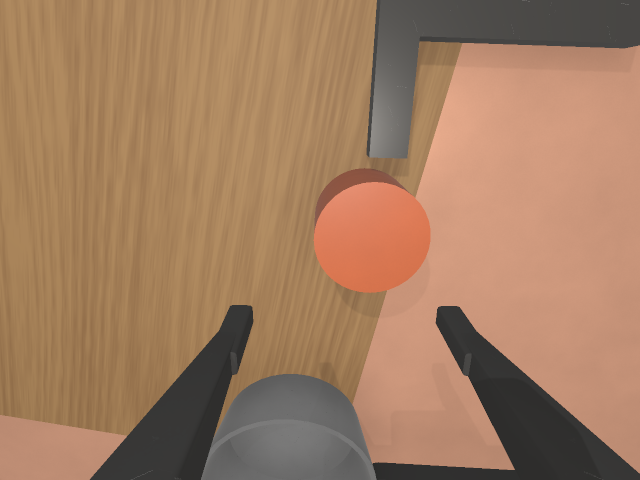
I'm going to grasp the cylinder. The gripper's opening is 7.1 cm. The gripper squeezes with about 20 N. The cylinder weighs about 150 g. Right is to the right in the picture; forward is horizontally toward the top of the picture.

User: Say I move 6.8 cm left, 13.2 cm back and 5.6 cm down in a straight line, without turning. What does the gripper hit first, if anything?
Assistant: Nothing
